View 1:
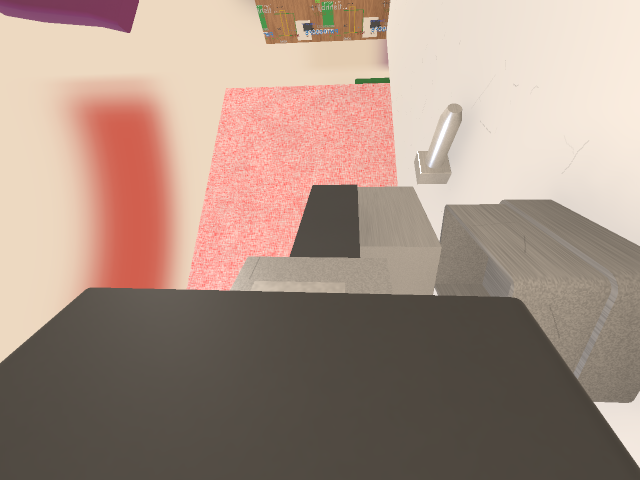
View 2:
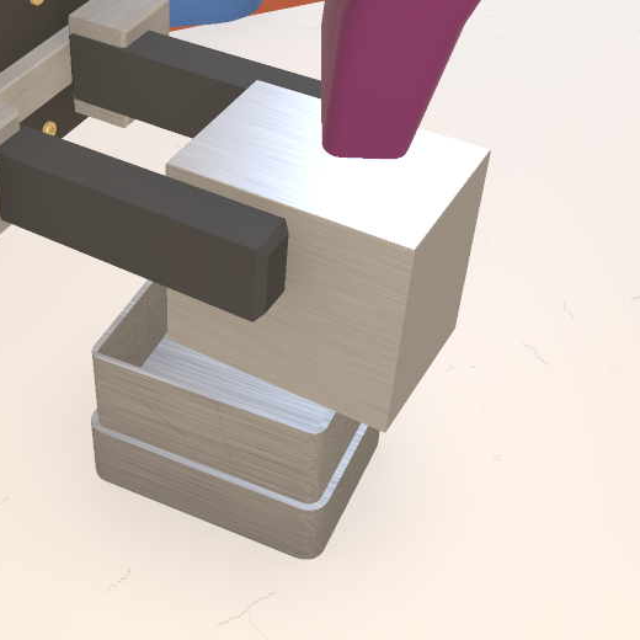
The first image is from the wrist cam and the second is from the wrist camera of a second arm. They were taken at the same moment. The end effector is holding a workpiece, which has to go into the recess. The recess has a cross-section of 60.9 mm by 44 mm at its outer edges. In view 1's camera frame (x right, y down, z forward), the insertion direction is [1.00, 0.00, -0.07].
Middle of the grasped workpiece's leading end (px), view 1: (419, 249)
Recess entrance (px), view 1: (461, 283)
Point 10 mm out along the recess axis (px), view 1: (436, 283)
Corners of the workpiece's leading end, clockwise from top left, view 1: (413, 186), (442, 247), (427, 326), (406, 250)
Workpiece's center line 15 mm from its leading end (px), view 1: (387, 248)
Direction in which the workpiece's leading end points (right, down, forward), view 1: [1.00, 0.00, -0.08]
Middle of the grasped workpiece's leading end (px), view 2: (311, 334)
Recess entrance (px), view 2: (239, 335)
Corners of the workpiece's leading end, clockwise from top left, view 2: (248, 251), (455, 328), (385, 433), (167, 339)
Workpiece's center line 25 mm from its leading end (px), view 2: (318, 255)
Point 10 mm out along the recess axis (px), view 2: (239, 306)
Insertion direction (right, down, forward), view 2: [0.06, 0.77, 0.64]
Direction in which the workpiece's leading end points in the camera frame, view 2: [0.04, 0.76, 0.64]
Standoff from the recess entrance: 12.6 mm
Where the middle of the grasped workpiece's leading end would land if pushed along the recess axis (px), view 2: (308, 371)
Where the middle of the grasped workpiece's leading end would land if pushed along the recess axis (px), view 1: (446, 249)
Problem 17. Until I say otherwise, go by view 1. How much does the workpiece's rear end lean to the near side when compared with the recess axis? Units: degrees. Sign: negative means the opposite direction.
-1
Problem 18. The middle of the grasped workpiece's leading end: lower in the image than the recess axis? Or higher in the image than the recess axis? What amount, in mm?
15.0 mm higher
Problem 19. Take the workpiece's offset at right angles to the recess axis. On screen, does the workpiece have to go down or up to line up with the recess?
Down
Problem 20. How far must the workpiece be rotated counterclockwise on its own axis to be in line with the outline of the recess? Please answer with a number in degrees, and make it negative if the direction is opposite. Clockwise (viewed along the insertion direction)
5
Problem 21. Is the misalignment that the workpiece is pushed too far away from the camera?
Yes
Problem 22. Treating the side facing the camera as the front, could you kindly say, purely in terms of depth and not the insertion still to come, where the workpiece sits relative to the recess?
Behind it
